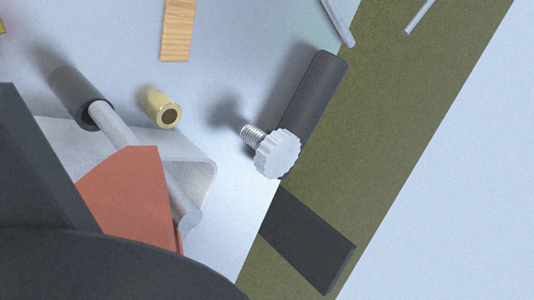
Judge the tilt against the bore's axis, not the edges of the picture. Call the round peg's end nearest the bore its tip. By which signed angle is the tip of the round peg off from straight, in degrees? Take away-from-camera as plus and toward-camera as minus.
-2°

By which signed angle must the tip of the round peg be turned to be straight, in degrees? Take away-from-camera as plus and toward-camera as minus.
+2°

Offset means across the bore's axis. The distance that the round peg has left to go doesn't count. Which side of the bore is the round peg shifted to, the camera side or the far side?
The camera side, 3.7 mm.

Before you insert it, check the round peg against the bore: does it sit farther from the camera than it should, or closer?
Closer

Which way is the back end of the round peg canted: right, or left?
It's canted left.

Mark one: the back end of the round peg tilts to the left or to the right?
left

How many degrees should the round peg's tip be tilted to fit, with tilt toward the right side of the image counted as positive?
-2°
